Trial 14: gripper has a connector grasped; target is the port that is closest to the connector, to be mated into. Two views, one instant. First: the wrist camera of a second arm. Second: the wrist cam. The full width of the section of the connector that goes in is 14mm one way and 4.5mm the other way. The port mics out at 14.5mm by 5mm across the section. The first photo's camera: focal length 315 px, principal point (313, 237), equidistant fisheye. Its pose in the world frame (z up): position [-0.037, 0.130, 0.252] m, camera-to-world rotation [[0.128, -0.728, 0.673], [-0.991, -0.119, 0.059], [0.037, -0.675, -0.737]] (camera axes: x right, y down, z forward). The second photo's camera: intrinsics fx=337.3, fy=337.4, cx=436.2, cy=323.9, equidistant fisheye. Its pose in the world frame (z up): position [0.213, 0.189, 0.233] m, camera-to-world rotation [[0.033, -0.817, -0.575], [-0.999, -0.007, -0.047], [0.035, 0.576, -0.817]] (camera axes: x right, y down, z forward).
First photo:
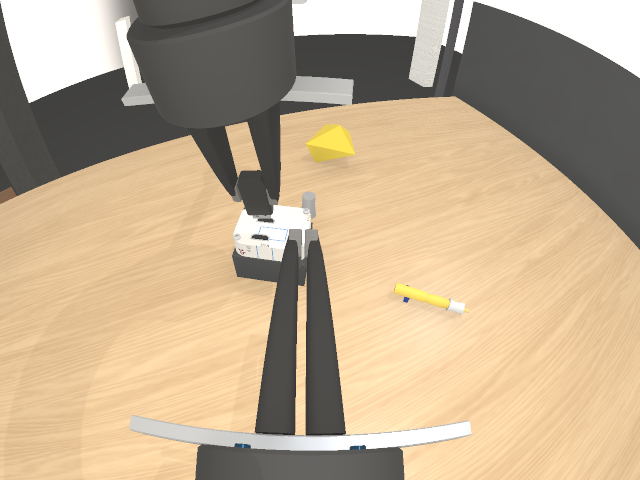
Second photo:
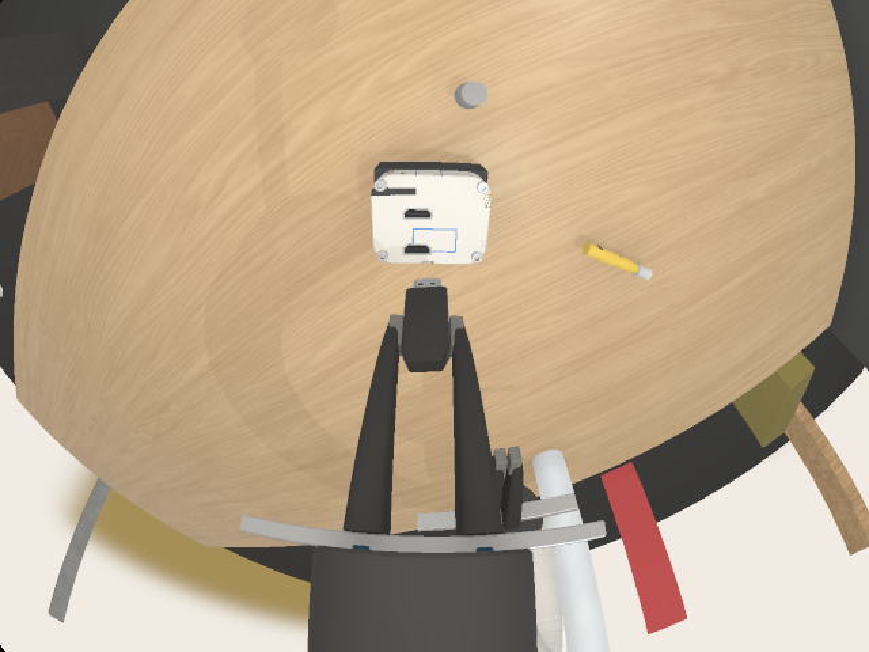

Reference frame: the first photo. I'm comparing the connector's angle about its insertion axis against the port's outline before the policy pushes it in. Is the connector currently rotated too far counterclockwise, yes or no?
Yes.

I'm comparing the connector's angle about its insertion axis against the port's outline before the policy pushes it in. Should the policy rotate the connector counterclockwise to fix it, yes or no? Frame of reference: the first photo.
No.

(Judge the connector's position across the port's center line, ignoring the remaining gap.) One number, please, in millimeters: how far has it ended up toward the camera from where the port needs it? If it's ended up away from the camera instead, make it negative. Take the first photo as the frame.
+6 mm

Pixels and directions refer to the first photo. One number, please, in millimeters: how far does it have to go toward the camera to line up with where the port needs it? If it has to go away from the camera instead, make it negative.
-6 mm

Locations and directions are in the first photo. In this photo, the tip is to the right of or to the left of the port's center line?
right

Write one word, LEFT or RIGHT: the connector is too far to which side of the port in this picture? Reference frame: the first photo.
RIGHT

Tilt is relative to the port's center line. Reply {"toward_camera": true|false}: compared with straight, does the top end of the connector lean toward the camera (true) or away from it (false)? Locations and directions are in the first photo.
{"toward_camera": true}

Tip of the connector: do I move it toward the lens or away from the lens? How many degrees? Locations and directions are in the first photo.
Toward the lens, 14°

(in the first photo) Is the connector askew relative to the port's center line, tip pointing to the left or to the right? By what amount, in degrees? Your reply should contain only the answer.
6° right
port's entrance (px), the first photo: (260, 237)
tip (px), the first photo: (262, 216)
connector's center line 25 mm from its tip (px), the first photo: (256, 197)
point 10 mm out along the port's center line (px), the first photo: (259, 229)
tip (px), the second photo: (427, 281)
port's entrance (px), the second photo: (417, 249)
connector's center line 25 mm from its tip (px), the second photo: (426, 318)
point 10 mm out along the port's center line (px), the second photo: (416, 256)
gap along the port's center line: 30 mm
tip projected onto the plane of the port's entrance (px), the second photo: (426, 257)
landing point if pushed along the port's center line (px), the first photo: (265, 242)
